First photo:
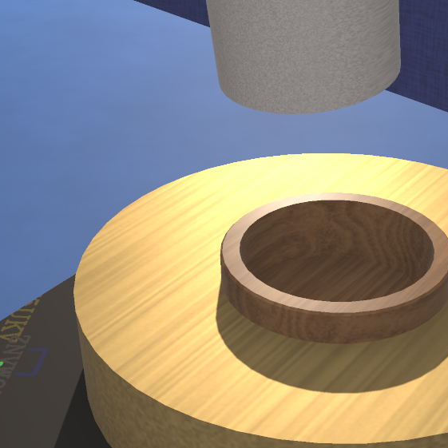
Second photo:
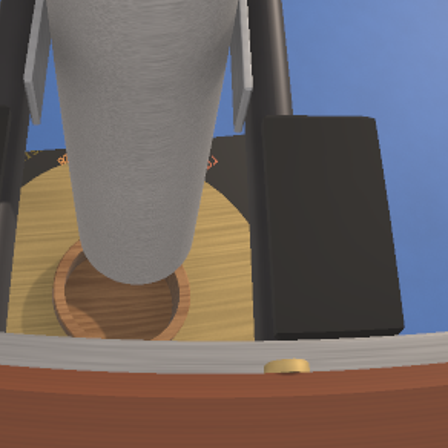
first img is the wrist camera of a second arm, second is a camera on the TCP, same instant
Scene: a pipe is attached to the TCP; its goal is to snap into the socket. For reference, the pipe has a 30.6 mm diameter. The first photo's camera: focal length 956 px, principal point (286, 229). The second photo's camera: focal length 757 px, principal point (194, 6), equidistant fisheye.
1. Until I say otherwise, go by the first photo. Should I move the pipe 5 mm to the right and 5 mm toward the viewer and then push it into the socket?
No. Tilt the pipe's tail end 5° to the right and 5° away from the viewer, pivoting on its lower end. Then make that move, and guide it straight in.
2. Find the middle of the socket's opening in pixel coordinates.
(336, 246)
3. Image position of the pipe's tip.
(309, 69)
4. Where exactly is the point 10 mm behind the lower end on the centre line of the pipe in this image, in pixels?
(303, 13)
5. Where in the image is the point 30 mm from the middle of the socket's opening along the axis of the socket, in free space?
(340, 90)
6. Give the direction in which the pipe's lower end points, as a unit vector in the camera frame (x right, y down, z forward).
[0.10, 0.81, 0.57]
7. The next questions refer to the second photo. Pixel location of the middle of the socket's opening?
(122, 290)
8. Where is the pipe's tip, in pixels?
(136, 231)
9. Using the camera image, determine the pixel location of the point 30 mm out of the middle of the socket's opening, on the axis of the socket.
(135, 258)
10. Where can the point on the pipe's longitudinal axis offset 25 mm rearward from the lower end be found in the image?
(137, 191)
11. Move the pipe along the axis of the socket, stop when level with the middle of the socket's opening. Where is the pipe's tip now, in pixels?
(122, 268)
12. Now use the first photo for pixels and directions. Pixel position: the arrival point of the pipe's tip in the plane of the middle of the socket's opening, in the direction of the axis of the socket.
(307, 232)
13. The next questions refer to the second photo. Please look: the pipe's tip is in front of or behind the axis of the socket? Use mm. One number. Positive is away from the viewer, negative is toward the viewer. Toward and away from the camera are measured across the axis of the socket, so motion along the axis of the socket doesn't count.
7
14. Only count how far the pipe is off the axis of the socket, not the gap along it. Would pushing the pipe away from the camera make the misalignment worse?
Yes
